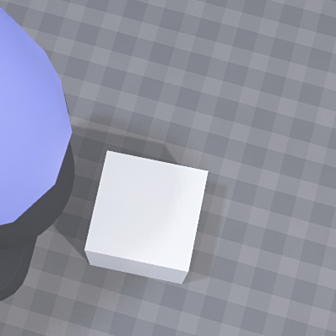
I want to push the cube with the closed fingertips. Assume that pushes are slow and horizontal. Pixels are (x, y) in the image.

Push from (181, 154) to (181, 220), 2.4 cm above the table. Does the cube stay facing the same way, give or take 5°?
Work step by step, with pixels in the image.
In the image, it goes mostly down.
The center of mass is at (146, 220).
The push's line passes right of the center of mass.
Pushing down, right of the center of mass, turns it clockwise.
Answer: No
